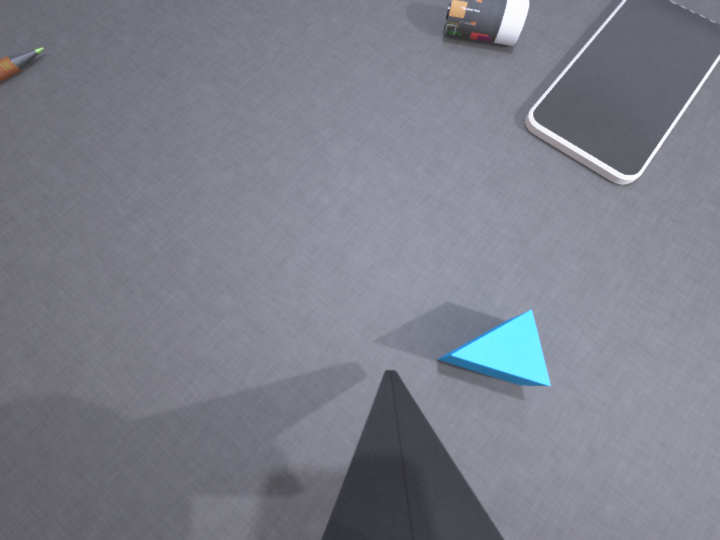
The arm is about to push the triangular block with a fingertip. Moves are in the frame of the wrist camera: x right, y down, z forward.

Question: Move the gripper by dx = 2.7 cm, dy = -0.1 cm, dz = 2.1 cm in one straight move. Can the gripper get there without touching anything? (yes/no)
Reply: no

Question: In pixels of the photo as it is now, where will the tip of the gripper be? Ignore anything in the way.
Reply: (435, 361)

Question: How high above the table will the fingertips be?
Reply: -0.6 cm
